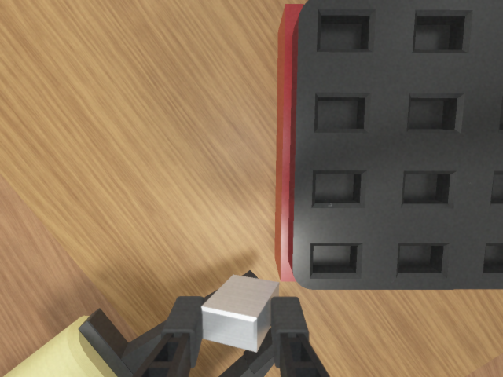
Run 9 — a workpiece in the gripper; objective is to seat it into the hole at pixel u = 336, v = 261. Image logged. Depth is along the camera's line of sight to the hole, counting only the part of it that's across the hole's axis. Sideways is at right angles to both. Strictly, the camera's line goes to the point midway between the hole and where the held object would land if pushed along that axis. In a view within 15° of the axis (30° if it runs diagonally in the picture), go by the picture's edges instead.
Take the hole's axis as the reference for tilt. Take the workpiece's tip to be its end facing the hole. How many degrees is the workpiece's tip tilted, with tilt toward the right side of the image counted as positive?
20°
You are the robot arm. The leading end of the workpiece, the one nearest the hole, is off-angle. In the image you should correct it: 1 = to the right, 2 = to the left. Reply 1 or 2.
2
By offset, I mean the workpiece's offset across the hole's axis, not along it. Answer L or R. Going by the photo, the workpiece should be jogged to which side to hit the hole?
R
